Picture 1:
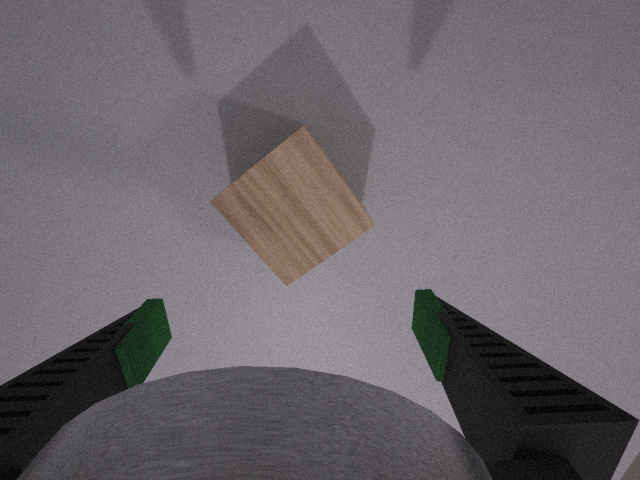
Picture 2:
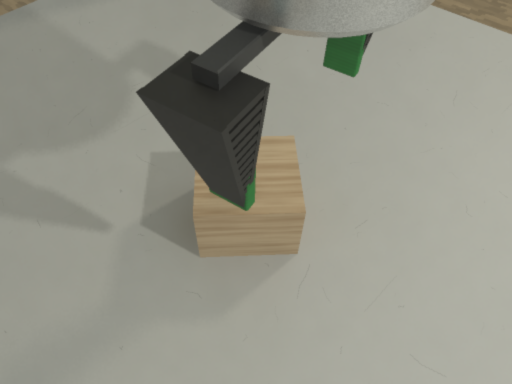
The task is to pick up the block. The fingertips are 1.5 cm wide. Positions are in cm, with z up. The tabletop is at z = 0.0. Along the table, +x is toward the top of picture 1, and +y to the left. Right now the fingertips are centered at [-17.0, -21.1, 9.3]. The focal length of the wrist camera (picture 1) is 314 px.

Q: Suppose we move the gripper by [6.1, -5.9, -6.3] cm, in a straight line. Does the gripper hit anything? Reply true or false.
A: true
